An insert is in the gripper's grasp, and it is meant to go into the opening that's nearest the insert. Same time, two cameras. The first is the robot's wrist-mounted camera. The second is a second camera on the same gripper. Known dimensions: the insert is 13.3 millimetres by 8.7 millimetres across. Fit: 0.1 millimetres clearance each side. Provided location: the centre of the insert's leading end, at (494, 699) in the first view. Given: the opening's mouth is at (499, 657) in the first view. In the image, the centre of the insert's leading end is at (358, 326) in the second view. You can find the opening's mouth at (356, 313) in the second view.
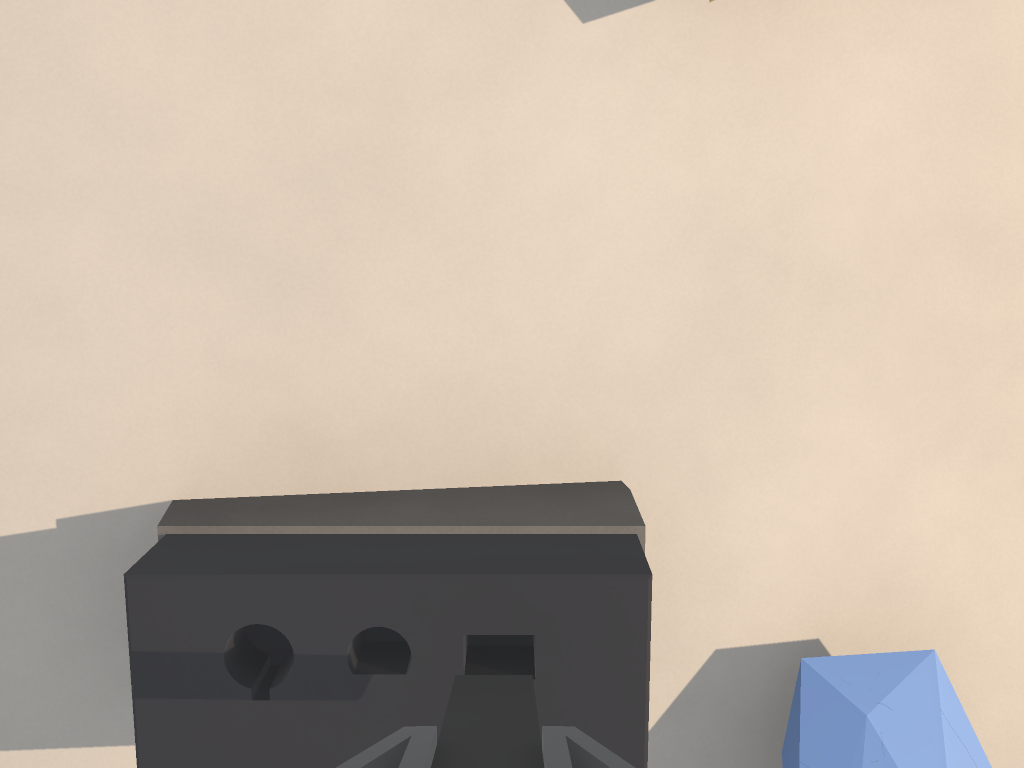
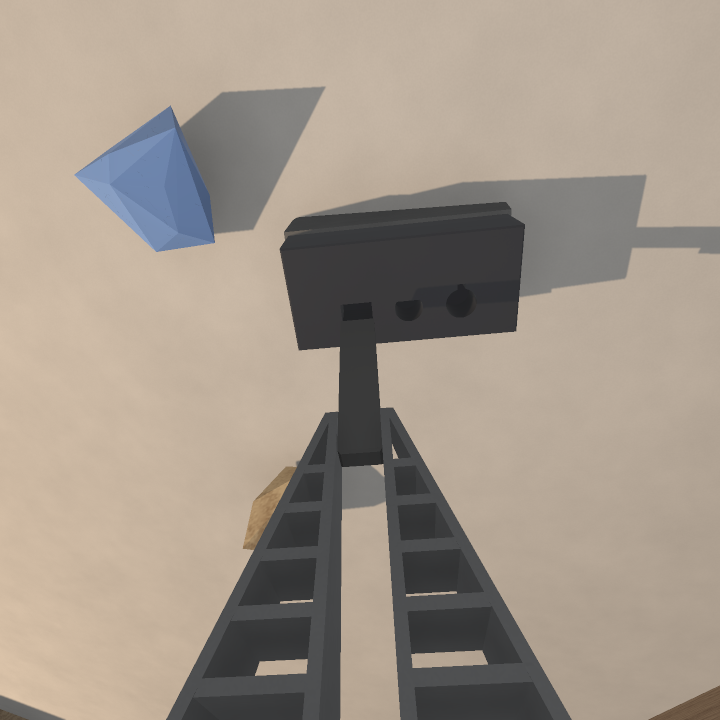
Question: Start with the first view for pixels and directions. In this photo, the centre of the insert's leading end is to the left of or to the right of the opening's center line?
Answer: Left
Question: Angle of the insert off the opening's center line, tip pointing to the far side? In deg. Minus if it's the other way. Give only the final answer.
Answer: 15
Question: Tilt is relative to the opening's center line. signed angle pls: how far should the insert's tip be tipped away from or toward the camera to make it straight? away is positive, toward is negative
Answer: -15°
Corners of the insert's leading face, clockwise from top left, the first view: (460, 678), (527, 678), (527, 719), (460, 720)
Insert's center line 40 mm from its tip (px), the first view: (490, 762)
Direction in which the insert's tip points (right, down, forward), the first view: [0.00, 0.10, 1.00]
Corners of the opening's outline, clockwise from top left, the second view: (340, 304), (371, 302), (373, 321), (342, 323)
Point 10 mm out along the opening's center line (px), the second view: (356, 322)
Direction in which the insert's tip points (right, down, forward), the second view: [-0.02, -0.69, 0.72]
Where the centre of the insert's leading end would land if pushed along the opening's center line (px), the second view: (358, 311)
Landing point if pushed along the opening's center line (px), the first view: (495, 659)
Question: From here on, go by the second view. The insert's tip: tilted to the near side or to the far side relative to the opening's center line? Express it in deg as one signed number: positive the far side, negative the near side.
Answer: -15
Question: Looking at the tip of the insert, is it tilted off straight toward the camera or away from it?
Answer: Toward
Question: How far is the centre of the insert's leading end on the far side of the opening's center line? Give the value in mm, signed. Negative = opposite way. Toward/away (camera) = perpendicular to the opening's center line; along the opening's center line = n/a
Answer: -1
